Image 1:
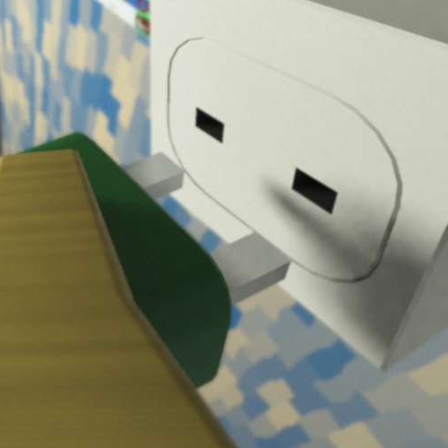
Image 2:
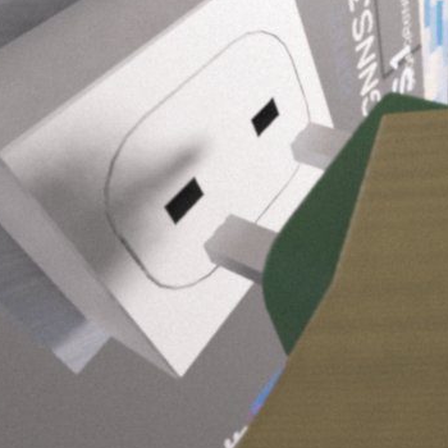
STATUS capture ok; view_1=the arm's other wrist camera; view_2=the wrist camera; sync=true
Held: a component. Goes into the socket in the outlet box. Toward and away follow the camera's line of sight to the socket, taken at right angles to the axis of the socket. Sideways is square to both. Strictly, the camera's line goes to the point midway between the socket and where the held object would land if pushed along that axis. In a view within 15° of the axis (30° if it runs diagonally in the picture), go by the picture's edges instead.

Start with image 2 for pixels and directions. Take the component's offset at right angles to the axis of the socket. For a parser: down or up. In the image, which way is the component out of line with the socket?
down

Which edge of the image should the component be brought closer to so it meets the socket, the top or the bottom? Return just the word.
top

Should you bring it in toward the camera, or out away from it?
Out away from it

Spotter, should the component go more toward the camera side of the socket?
No

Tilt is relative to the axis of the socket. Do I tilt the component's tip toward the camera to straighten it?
No.

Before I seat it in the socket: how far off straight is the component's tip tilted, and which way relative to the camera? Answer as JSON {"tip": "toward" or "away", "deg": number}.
{"tip": "toward", "deg": 4.3}

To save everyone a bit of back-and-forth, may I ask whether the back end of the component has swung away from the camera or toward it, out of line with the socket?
Away

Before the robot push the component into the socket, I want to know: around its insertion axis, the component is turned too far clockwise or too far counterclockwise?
Too far clockwise
